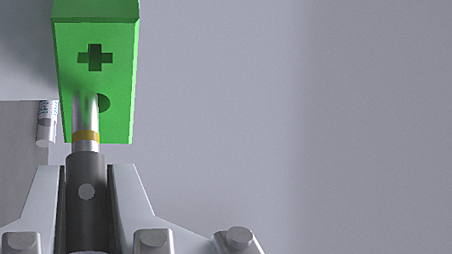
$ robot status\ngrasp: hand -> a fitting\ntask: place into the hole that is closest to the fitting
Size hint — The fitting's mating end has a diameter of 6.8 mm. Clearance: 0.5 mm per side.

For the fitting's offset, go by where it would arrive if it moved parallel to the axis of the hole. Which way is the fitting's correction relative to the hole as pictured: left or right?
Right
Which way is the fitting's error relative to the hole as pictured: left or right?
Left
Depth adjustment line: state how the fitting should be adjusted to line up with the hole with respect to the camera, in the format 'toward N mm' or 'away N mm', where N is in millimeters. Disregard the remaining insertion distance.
away 3.9 mm
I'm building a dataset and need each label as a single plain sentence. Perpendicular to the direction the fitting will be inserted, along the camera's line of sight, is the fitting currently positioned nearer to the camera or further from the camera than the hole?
It is positioned nearer to the camera.
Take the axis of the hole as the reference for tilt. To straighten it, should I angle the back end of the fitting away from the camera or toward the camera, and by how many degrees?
Toward the camera, 13.6 degrees
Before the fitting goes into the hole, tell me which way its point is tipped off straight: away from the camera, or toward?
Toward
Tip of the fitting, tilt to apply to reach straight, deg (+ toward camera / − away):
-13.6°
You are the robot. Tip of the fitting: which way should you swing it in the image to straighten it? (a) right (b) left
a
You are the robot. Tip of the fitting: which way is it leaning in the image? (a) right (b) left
b
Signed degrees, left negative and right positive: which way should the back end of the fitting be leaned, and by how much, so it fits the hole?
-4.5°
